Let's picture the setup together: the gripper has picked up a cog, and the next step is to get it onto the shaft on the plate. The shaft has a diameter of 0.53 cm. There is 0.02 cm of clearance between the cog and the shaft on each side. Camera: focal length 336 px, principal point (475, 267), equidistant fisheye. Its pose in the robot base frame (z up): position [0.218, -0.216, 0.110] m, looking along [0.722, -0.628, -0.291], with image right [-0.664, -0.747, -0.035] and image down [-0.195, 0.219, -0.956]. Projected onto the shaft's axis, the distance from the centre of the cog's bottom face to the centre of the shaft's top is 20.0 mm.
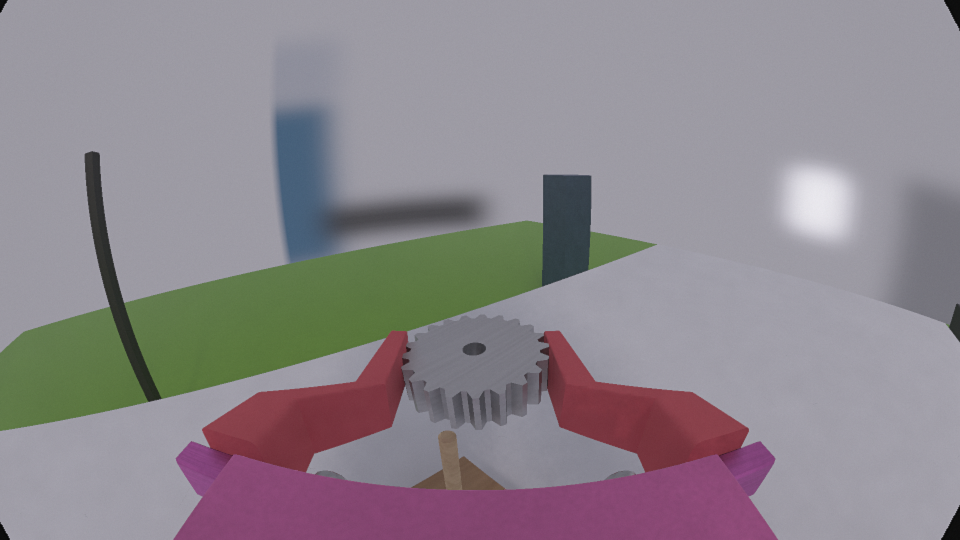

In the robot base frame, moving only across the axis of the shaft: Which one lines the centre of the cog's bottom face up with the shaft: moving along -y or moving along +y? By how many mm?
6.9 mm +y

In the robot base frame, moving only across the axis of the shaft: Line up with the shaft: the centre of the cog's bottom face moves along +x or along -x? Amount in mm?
6.1 mm +x

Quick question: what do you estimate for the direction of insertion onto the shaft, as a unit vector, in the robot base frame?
[0.00, 0.00, -1.00]

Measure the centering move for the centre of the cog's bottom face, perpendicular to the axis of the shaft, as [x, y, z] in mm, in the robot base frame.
[6.1, 6.9, 0.0]

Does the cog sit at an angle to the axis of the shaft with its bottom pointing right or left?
Right

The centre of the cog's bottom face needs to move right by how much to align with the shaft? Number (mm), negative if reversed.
-9.2

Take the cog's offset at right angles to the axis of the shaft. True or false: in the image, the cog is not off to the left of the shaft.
True

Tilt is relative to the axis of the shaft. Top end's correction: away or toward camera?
away

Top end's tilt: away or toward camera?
toward

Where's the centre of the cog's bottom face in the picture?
(477, 378)

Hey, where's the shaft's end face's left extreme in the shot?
(440, 434)

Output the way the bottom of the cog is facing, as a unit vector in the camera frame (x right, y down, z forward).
[0.08, 0.94, 0.33]

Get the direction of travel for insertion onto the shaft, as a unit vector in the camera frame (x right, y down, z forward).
[0.04, 0.96, 0.29]

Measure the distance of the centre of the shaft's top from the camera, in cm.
9.9 cm

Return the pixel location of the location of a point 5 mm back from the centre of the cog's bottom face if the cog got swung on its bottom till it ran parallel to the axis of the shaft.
(476, 362)

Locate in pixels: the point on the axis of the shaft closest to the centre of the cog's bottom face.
(440, 379)

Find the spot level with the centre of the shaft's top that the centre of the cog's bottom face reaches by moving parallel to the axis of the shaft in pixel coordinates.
(479, 434)
